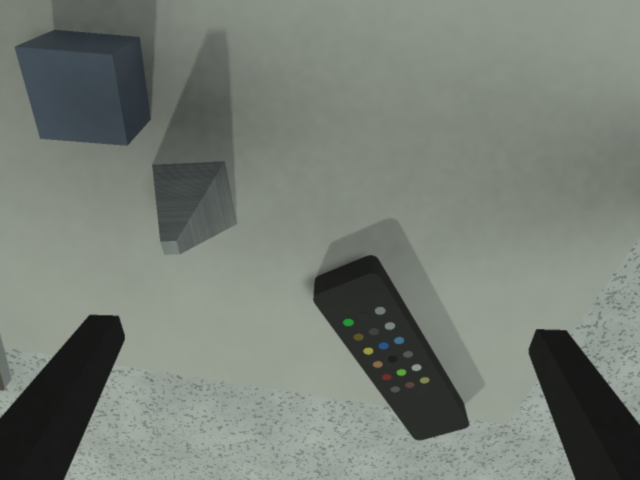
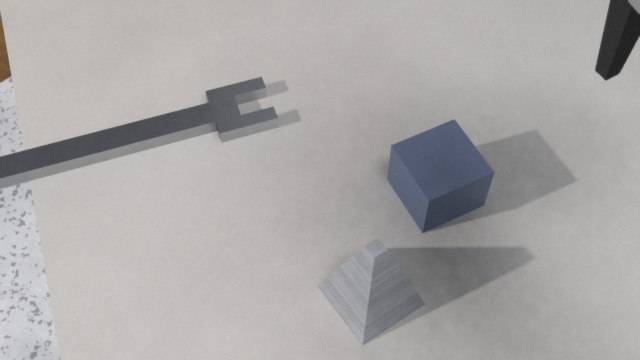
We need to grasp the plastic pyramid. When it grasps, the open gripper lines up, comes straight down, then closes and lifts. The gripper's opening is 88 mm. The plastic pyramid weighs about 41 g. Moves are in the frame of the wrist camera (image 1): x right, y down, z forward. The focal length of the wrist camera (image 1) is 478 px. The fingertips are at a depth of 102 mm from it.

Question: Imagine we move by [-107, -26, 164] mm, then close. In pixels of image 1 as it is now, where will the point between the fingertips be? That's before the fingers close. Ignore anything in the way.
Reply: [131, 228]

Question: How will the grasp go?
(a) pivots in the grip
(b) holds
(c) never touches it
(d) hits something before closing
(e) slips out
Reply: b
